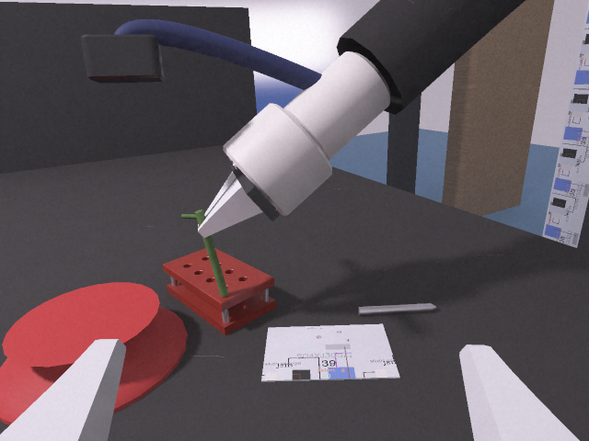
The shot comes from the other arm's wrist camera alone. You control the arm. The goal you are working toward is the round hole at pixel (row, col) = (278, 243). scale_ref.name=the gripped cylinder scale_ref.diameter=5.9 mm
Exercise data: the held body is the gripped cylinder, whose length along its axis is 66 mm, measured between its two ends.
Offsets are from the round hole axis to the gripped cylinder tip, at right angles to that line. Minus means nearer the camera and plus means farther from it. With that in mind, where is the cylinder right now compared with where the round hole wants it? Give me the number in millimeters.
-21.9 mm
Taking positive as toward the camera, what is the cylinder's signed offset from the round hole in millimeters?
+21.9 mm
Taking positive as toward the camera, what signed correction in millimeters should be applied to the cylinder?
-21.9 mm
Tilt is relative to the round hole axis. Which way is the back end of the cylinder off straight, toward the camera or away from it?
Away from the camera, by 4°.
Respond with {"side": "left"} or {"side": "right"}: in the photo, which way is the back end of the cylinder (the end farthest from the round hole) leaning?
{"side": "left"}
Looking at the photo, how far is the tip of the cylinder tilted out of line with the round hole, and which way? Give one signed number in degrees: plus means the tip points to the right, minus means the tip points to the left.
9°
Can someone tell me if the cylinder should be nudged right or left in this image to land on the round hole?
It should be nudged right.
